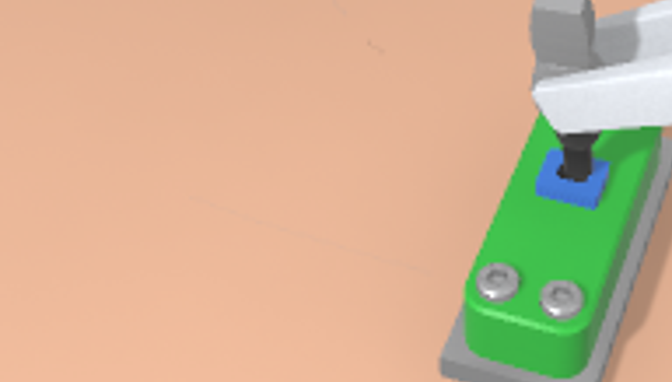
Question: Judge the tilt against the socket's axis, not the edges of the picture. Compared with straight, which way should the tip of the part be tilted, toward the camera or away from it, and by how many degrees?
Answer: Toward the camera, 18°
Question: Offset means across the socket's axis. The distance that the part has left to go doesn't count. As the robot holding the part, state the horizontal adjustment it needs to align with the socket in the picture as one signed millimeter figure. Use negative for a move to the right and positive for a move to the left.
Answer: +1 mm
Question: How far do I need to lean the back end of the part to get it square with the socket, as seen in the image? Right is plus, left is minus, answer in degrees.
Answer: 4°
